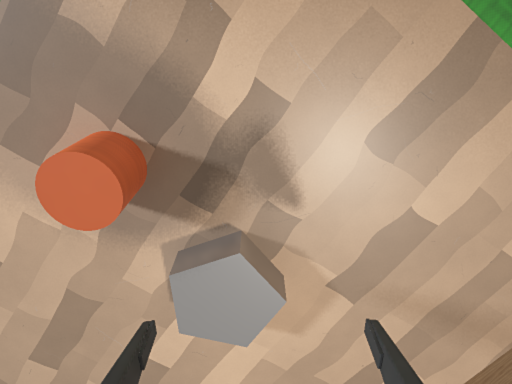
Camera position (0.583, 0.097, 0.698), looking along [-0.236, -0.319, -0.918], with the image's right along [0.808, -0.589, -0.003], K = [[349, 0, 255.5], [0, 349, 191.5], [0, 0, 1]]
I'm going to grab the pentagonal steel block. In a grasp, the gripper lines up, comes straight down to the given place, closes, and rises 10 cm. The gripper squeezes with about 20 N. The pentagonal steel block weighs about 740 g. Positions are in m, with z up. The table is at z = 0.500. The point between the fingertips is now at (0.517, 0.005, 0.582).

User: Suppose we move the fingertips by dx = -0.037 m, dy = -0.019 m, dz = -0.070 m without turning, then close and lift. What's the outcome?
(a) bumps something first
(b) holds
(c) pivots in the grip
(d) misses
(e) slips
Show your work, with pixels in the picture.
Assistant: Open fingertips: (162, 289) and (299, 288)
Their height above the table: 0.012 m
Way in: clear.
The fingers overlap it by 0.015 m from their tips.
Width at the pads: 0.069 m
Once gripped, the pads press on it head-on.
Weight: about 740 g
Center of mass: (226, 290), 0.004 m horizontally from the middle of where it's gripped
The pads can hold that.
Answer: b

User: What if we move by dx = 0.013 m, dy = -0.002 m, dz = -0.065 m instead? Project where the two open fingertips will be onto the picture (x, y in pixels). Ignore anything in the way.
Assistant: (204, 236) and (355, 235)

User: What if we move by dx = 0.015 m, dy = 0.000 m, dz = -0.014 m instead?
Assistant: (189, 288) and (385, 286)

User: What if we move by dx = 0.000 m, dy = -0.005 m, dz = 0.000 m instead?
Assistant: (163, 333) and (370, 331)
